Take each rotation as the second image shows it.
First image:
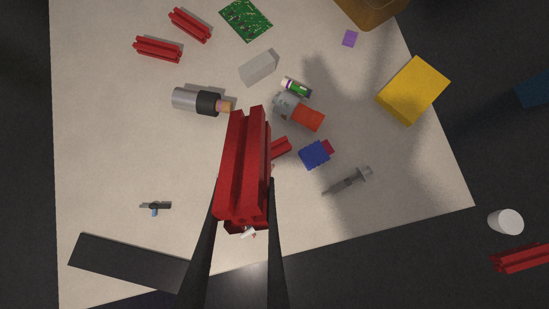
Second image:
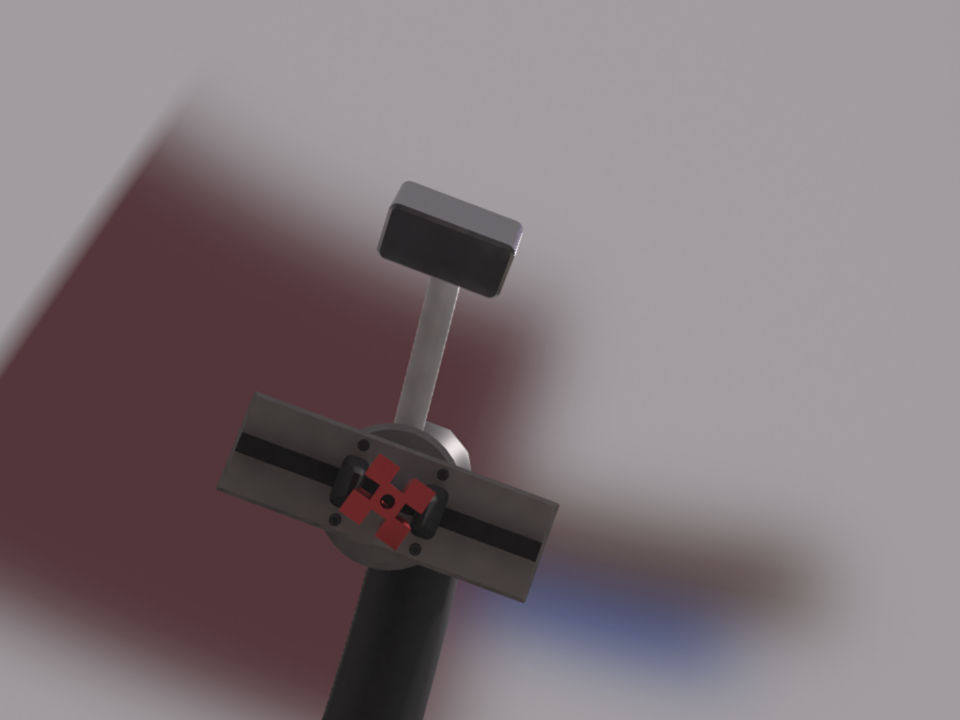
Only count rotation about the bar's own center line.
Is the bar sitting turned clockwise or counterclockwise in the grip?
Clockwise
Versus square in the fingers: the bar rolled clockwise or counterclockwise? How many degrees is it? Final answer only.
Clockwise, 15 degrees
